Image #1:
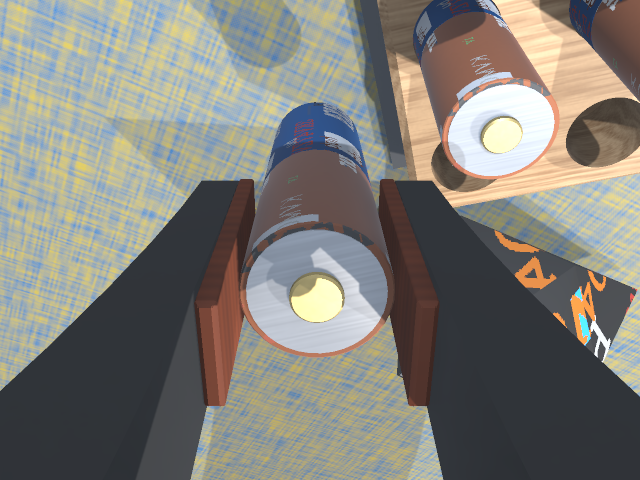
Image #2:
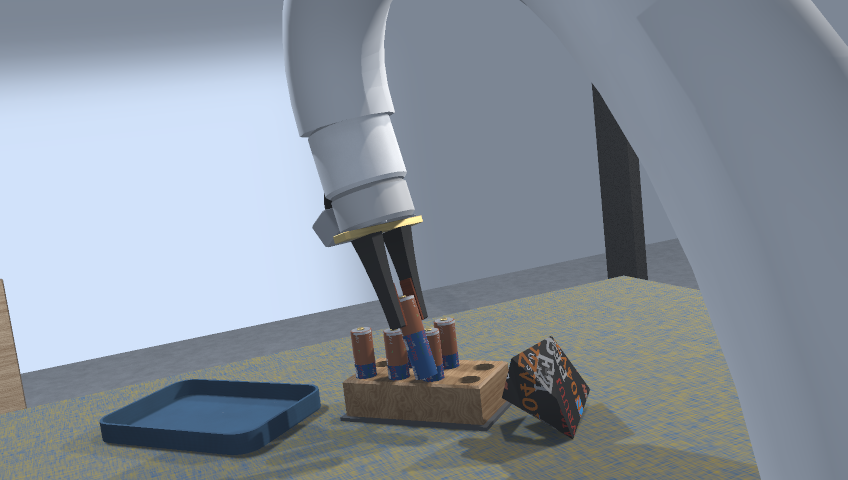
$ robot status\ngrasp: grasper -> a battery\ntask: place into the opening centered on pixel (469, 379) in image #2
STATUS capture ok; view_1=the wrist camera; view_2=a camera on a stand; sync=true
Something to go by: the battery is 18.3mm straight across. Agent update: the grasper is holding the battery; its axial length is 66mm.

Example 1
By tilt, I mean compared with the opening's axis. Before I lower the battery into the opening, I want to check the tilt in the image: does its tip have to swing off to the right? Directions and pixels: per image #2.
No
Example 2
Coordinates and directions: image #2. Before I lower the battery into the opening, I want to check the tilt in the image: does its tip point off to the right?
Yes
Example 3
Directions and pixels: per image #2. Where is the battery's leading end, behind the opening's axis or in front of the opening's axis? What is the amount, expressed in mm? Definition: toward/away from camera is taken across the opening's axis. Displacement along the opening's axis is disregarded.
21.1 mm in front
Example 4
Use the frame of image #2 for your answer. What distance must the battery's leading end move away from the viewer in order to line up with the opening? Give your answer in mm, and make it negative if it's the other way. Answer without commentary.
21.1
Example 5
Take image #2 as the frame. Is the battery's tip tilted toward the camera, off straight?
Yes.
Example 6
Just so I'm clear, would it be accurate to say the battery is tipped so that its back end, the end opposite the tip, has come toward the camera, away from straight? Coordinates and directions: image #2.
No
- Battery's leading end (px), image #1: (316, 144)
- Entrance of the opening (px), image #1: (469, 160)
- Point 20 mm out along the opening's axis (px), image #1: (486, 209)
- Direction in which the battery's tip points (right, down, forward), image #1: [0.00, -0.42, 0.91]
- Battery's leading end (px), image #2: (427, 376)
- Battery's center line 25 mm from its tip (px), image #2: (417, 346)
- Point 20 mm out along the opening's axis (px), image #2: (466, 355)
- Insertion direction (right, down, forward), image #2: [0.11, 0.98, 0.14]
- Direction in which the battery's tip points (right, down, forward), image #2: [0.30, 0.95, -0.05]
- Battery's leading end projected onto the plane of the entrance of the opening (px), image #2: (428, 392)
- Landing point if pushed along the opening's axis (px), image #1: (317, 115)
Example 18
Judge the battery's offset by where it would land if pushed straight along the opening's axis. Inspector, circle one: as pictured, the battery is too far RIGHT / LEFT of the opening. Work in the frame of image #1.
Left
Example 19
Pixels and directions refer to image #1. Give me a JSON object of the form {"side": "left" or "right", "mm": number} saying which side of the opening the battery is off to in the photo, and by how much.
{"side": "left", "mm": 33.8}
